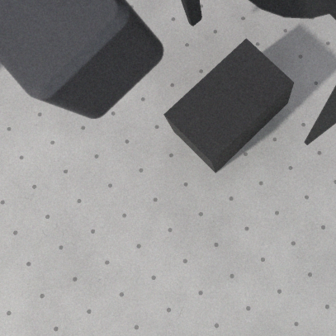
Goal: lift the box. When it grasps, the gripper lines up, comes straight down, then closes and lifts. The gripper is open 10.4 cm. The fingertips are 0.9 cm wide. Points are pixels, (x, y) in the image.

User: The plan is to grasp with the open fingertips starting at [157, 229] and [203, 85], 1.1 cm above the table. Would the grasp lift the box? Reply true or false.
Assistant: false
